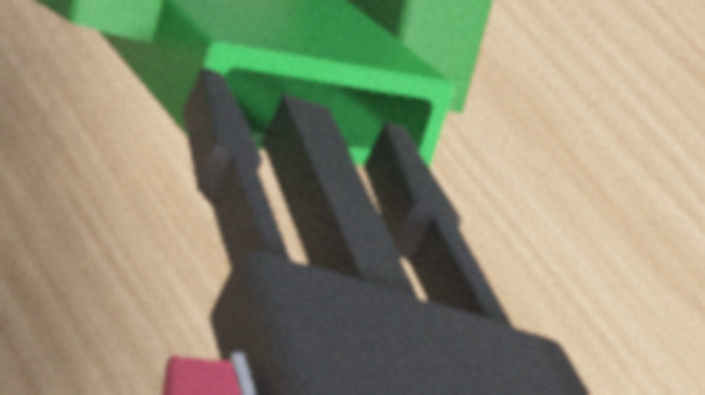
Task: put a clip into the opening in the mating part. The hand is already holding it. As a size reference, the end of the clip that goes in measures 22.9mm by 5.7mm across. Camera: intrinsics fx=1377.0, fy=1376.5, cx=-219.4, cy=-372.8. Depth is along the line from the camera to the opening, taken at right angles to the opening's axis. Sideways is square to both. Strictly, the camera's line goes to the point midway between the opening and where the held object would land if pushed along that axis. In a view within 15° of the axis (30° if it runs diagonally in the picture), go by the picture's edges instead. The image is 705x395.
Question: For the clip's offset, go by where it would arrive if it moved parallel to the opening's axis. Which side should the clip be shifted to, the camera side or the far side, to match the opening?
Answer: The far side, 5.0 mm.
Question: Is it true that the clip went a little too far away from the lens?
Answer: No
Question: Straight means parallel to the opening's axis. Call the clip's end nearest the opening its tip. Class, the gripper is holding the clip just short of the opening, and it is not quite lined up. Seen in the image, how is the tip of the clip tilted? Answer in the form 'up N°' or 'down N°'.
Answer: up 15°
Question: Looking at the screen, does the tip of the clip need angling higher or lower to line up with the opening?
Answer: Lower
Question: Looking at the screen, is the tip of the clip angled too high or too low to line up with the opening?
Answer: Too high
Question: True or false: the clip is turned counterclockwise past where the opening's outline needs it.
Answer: False
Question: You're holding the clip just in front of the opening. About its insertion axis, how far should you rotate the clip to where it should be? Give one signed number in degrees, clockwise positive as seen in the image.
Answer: -2°
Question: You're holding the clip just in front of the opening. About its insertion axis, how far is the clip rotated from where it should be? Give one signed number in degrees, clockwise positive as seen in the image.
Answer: +2°
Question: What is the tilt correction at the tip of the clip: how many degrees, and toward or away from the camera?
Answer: 5° toward the camera
